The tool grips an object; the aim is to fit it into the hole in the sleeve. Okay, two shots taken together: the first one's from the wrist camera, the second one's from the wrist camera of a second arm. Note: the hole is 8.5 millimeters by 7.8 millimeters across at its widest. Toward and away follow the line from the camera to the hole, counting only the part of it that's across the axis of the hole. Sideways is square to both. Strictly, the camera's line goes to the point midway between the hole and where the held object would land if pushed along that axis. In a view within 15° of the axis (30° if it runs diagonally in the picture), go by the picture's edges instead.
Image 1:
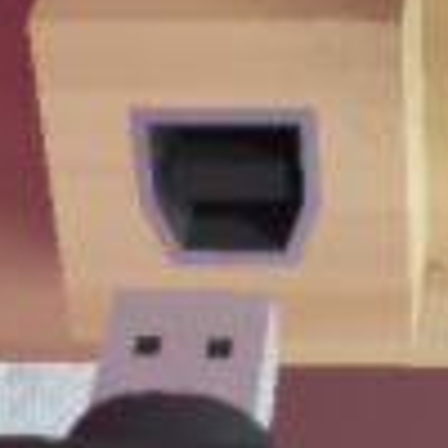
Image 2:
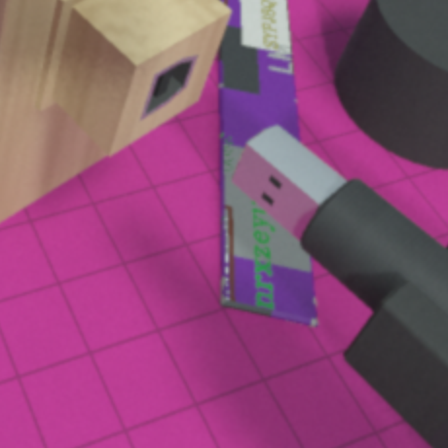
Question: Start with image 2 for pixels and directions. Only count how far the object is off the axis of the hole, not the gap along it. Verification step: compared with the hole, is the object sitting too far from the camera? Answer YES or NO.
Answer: YES
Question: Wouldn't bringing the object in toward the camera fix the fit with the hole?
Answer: Yes
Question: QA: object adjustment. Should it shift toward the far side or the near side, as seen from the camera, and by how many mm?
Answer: Near side, 0.9 mm
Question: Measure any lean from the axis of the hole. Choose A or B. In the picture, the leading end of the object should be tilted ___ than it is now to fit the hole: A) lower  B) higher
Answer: B
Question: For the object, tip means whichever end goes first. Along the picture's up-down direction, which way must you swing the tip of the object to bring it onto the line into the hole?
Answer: Upward
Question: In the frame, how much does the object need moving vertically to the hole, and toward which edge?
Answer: 1.2 mm, toward the bottom edge
